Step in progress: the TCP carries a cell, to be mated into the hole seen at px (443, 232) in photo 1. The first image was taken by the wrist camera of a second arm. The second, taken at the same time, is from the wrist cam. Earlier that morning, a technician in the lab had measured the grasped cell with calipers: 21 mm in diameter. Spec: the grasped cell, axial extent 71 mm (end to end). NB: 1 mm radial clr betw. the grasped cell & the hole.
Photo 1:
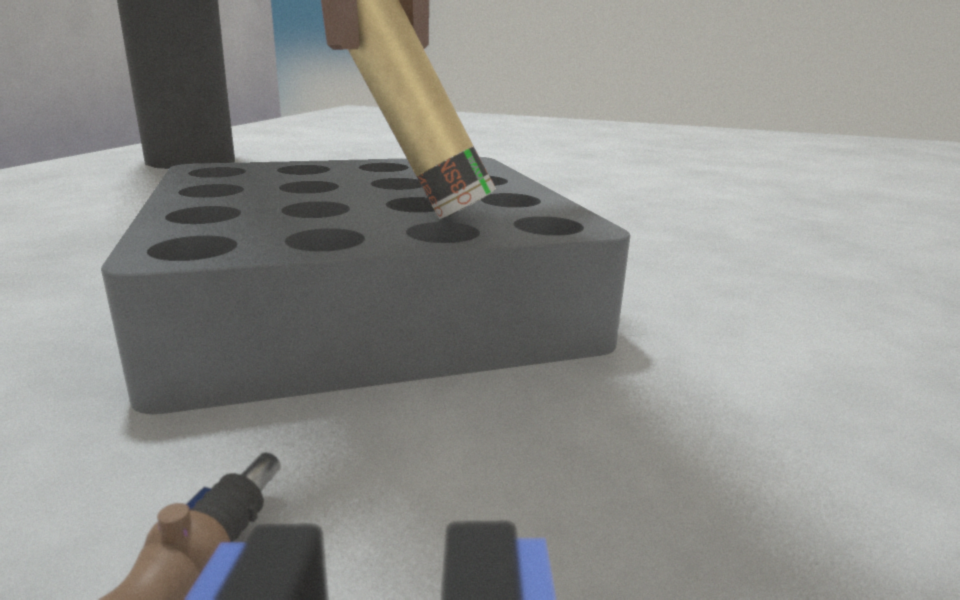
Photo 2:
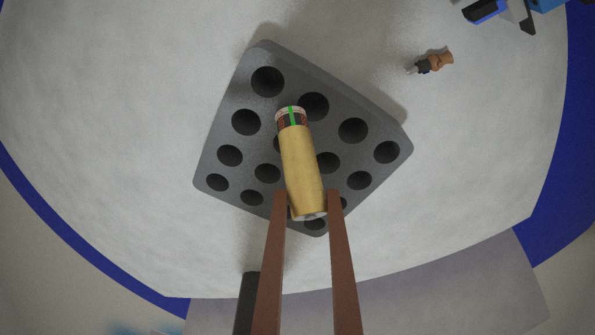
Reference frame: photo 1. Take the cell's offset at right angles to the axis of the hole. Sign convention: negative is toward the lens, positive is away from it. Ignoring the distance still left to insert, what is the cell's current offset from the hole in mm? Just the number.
13.9
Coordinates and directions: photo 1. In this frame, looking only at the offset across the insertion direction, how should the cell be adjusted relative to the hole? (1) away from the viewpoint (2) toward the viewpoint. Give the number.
2
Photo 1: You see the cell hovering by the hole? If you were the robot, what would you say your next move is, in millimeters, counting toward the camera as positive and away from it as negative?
+13.9 mm
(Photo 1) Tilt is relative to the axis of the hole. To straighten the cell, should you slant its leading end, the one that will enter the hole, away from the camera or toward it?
away
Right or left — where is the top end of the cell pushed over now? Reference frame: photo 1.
It is pushed over to the left.
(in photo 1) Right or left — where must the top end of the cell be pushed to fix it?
It must be pushed to the right.
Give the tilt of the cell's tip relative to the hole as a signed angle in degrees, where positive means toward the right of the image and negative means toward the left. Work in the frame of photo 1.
+29°
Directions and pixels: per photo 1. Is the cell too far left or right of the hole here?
right
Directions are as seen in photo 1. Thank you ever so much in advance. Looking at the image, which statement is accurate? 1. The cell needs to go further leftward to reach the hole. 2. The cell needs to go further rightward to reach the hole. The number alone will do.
1
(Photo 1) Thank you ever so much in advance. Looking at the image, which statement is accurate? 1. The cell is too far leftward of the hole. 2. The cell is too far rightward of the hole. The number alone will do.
2
